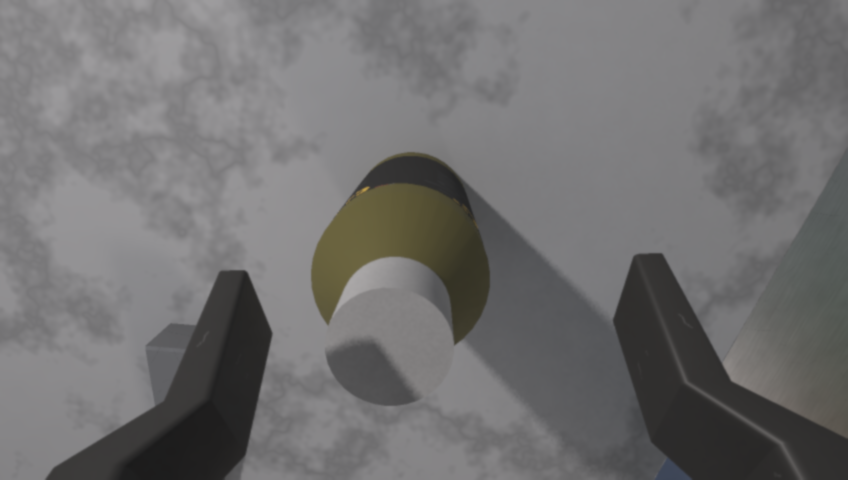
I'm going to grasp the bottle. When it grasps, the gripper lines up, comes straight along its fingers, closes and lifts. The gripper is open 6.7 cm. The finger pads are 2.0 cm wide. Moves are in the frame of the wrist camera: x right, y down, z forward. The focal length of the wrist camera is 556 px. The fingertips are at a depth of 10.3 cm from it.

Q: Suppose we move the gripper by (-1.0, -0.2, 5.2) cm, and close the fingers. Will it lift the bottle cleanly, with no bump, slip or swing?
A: Yes.

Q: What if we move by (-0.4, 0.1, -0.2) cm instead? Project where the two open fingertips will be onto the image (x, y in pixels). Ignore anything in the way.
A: (234, 310) and (601, 295)

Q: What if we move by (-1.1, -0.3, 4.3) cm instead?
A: (268, 273) and (522, 263)

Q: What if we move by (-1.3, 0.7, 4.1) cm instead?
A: (259, 312) and (516, 302)

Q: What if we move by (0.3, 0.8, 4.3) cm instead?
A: (318, 314) and (574, 304)

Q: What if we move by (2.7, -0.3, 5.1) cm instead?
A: (411, 273) and (653, 263)
